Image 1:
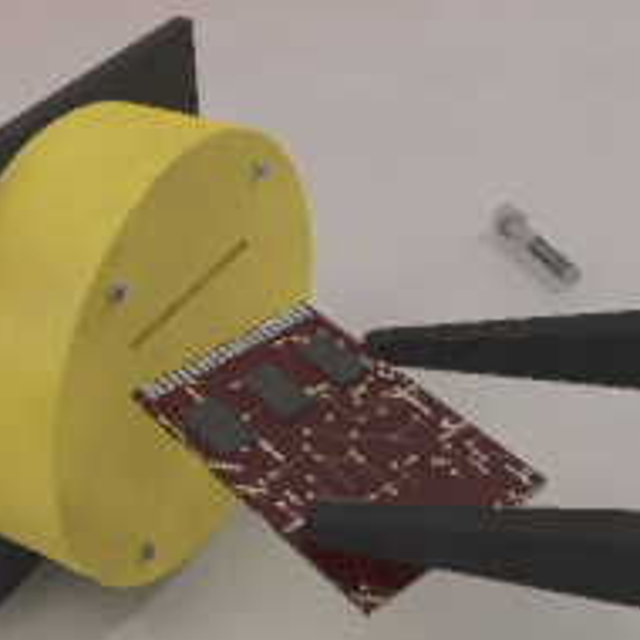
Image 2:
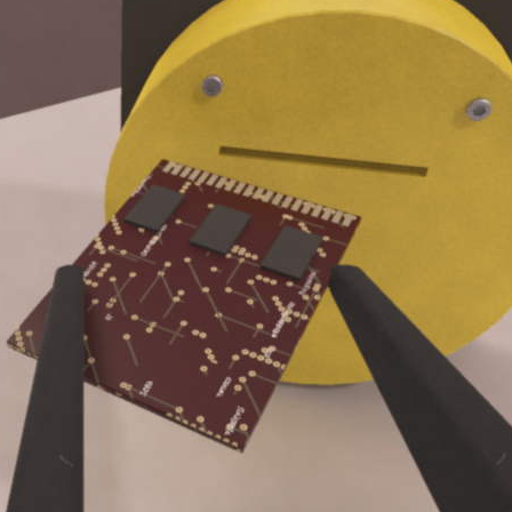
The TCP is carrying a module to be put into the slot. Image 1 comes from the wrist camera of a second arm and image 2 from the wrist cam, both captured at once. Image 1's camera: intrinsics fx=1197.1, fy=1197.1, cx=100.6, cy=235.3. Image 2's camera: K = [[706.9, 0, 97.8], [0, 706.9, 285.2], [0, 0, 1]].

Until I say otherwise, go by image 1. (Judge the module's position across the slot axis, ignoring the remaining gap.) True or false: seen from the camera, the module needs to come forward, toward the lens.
False
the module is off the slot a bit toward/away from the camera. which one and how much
toward, 9.3 mm
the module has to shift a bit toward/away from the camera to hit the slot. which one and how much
away, 9.3 mm
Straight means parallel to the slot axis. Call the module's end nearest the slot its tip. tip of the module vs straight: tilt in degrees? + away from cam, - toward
+8°
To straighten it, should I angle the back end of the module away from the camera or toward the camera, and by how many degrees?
Away from the camera, 8 degrees
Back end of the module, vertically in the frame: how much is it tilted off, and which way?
18°, down
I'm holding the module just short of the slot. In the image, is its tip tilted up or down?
Up
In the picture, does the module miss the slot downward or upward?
It misses downward in the picture.
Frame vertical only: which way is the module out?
Toward the bottom
